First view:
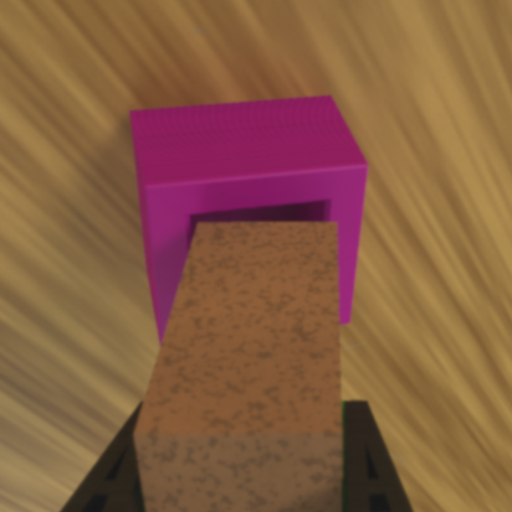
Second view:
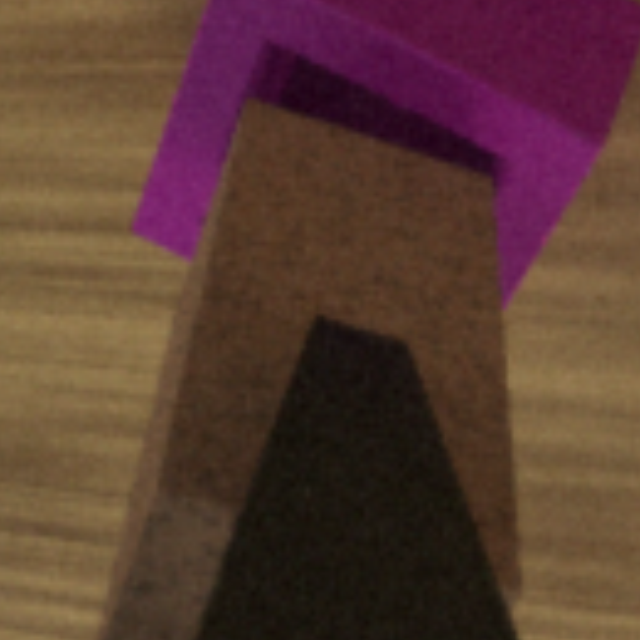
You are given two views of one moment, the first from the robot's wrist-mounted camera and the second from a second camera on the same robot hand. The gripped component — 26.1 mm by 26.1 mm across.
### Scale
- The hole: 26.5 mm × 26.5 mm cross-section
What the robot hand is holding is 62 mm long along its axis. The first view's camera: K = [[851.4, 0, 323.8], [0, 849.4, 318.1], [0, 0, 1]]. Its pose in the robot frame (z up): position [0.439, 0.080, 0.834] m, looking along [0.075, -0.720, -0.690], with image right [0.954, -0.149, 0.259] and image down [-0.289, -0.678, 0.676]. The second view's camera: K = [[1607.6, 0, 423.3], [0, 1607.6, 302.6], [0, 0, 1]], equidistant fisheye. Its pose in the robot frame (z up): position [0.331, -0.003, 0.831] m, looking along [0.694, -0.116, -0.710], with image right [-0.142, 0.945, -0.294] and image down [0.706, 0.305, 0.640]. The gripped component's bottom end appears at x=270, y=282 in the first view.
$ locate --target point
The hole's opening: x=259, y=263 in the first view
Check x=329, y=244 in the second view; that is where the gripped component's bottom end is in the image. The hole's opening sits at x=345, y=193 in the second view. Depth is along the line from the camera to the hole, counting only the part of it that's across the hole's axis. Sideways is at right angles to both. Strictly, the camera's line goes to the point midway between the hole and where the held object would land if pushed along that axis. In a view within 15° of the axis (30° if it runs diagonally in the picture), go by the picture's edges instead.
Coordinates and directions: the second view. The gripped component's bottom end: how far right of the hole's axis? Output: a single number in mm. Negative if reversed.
+1.1
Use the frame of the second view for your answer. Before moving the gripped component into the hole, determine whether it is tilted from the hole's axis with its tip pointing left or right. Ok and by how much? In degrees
Left, 11°
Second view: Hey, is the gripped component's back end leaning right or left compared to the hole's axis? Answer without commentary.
Right
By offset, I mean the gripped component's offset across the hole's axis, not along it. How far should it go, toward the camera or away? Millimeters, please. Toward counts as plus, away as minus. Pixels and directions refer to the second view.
+0.6 mm
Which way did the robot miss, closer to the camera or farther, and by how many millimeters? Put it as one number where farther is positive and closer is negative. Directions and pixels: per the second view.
+0.6 mm
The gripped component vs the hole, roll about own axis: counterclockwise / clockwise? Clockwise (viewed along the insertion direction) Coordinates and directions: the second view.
Counterclockwise
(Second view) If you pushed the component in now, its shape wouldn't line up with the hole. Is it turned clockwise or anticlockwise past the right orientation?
It's turned anticlockwise past it.
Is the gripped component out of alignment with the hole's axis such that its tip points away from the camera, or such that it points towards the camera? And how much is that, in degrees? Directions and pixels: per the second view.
Away, 17°
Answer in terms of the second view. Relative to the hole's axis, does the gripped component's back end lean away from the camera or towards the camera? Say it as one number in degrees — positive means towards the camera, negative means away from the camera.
+17
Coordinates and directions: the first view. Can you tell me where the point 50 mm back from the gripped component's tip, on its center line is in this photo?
x=250, y=451
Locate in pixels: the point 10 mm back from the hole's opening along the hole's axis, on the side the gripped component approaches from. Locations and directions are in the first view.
x=269, y=295
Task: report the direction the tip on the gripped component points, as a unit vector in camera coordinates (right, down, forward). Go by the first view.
[0.00, -0.53, 0.85]
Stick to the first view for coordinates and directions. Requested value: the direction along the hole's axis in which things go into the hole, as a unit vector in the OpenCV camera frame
[-0.26, -0.68, 0.69]
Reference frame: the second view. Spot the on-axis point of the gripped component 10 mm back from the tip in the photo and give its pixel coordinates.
x=324, y=294
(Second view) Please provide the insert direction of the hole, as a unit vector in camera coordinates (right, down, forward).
[0.29, -0.64, 0.71]
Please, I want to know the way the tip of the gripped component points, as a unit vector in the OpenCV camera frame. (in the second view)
[0.00, -0.53, 0.85]
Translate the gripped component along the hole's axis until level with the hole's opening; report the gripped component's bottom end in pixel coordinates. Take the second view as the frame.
x=353, y=201
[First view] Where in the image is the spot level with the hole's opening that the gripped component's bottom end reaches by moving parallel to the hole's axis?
x=262, y=258
